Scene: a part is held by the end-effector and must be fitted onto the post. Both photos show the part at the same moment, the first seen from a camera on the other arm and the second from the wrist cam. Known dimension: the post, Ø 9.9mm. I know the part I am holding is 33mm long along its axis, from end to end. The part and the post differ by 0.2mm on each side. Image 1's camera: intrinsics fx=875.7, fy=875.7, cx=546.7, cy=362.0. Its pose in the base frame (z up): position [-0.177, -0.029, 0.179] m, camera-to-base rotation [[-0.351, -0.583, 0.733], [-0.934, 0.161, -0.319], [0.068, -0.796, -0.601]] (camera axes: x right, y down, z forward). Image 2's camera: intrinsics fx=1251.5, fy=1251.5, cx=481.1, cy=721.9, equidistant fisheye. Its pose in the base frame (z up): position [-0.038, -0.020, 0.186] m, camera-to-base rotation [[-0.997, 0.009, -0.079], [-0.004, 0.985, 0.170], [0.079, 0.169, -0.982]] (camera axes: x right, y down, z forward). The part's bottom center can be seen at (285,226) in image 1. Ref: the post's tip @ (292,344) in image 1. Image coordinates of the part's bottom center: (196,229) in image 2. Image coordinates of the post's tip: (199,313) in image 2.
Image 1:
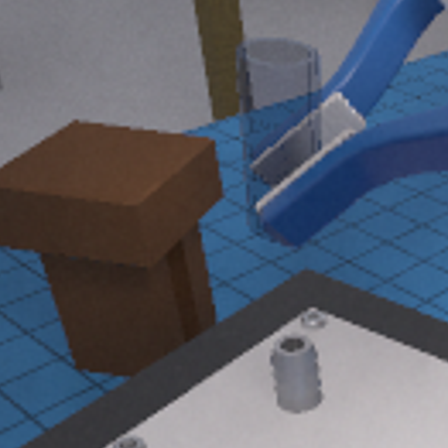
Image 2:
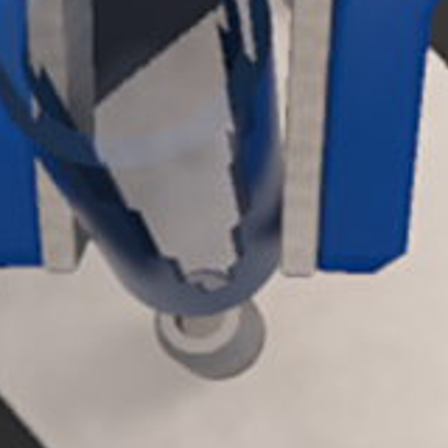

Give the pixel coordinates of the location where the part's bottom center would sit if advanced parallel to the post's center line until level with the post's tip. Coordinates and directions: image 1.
(301,354)
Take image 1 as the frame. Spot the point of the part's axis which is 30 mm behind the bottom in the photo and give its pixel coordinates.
(278,68)
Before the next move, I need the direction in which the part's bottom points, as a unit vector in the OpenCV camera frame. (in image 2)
[-0.12, -0.11, 0.99]
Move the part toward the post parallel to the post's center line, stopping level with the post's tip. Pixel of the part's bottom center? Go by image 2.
(242,298)
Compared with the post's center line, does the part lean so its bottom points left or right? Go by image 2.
left
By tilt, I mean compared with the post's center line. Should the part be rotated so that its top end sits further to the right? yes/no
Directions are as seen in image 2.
no
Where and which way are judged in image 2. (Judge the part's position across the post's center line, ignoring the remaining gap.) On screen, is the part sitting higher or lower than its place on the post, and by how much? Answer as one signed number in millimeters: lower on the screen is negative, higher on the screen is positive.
+1 mm
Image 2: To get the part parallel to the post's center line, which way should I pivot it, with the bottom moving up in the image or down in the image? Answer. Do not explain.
up
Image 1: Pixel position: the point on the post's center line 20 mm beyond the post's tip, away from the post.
(281,262)
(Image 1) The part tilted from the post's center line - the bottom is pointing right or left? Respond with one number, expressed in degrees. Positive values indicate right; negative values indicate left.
-4
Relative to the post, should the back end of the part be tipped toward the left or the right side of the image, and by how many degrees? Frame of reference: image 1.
Toward the left side, 4 degrees
